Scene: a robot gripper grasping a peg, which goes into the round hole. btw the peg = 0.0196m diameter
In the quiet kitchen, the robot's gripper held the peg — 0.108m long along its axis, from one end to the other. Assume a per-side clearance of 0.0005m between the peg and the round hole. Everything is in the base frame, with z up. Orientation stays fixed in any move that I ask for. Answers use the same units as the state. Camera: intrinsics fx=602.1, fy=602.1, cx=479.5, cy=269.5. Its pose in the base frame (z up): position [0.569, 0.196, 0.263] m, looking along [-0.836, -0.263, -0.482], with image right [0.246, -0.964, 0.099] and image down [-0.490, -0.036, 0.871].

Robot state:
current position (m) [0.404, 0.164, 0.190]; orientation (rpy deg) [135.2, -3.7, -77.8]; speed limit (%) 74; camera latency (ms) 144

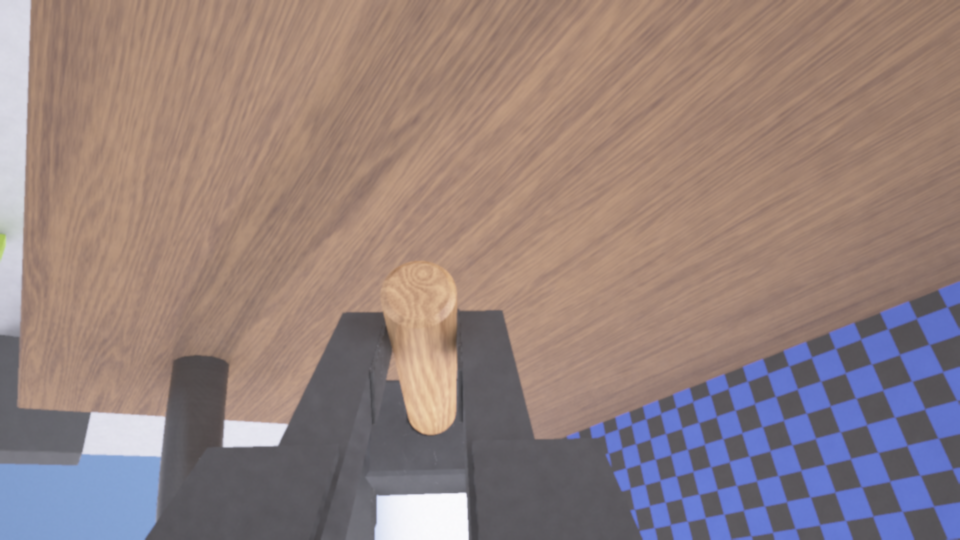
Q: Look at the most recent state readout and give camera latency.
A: 144 ms
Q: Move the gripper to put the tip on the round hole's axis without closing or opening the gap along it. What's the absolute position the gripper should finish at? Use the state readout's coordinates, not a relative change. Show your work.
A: Now at [0.404, 0.164, 0.190]
Move by [0.000, 0.001, -0.005]
x: 0.404 + 0.000 = 0.404
y: 0.164 + 0.001 = 0.165
z: 0.190 - 0.005 = 0.185
=> [0.404, 0.165, 0.185]
